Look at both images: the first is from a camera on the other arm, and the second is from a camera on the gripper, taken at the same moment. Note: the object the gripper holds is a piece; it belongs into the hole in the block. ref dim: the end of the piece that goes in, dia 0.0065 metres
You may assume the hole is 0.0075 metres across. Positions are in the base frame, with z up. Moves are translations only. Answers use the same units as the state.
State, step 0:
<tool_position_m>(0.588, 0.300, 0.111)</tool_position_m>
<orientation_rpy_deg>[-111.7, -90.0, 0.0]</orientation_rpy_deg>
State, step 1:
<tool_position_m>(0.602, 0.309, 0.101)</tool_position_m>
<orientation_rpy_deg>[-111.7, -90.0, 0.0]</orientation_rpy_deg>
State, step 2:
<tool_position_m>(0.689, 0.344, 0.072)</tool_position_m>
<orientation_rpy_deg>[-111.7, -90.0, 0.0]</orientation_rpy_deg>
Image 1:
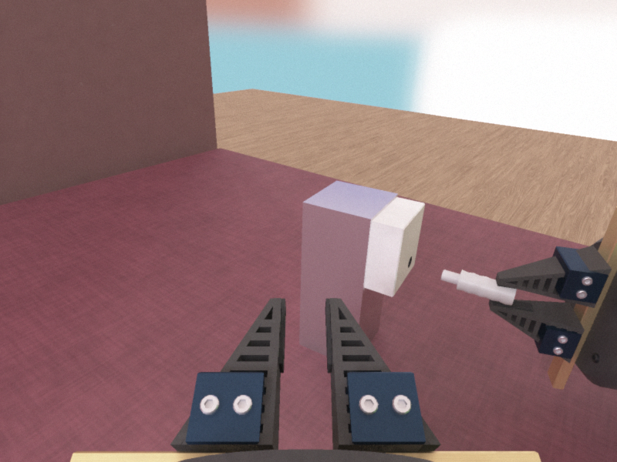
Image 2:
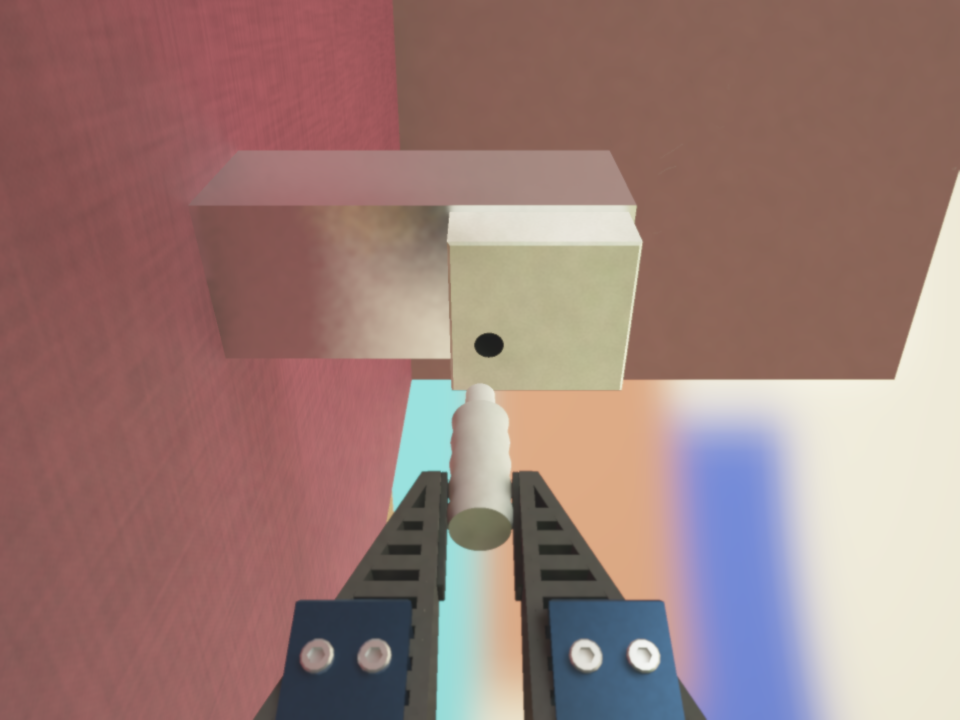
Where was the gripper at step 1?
(0.602, 0.309, 0.101)
